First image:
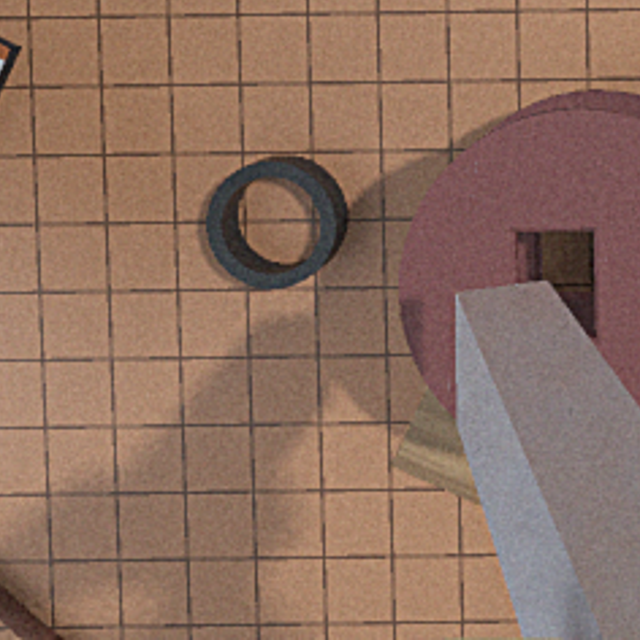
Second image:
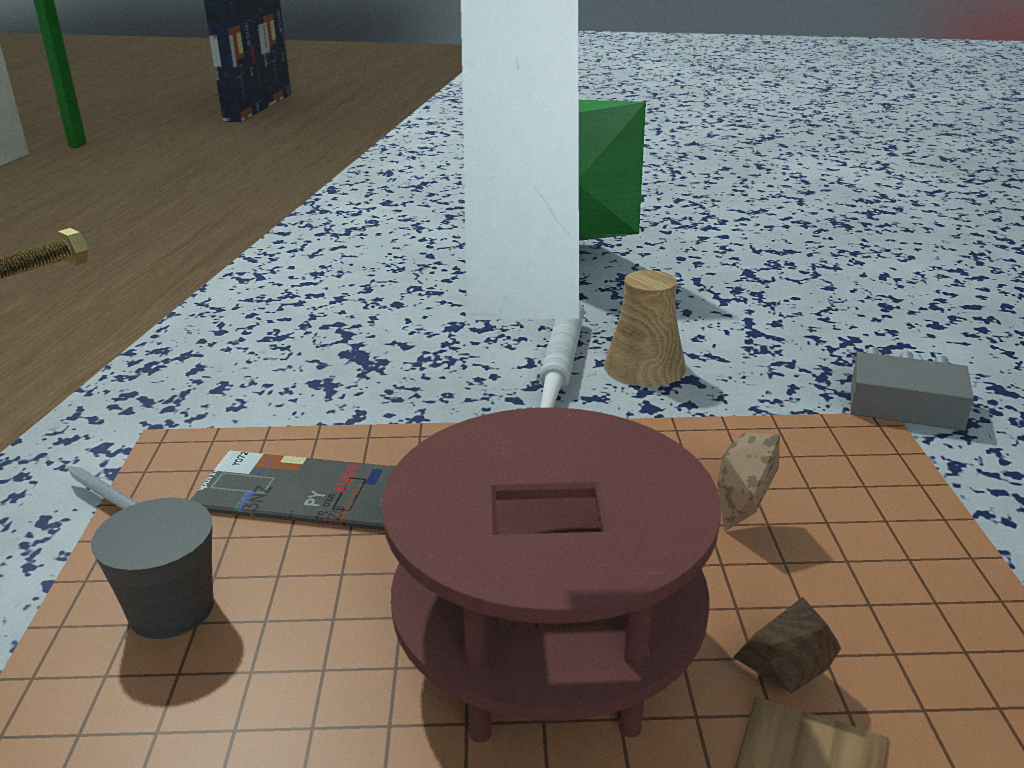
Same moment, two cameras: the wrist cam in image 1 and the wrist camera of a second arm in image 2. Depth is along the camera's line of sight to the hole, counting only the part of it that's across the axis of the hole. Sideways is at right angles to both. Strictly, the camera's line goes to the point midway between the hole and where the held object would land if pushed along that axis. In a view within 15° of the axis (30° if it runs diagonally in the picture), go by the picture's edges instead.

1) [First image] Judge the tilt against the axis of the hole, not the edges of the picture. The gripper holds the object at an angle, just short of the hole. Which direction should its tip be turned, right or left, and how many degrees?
Right, 19.8 degrees
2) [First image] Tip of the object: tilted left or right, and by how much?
Left by 19.8°
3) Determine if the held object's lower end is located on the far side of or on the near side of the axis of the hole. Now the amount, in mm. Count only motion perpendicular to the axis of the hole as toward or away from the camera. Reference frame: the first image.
4.5 mm to the near side
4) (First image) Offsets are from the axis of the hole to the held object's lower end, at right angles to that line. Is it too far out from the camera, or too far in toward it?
Too far in toward the camera, 4.5 mm.
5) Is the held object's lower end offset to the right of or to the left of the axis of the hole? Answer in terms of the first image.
Left
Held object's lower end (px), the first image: (502, 351)
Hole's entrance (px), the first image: (554, 287)
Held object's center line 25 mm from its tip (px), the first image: (536, 421)
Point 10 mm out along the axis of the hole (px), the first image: (546, 304)
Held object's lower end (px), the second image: (522, 317)
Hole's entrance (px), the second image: (548, 507)
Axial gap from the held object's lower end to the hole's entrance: 45.9 mm
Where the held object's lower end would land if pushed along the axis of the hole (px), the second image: (523, 509)
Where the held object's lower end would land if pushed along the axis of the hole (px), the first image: (551, 260)
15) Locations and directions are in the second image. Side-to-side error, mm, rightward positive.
-5.4 mm
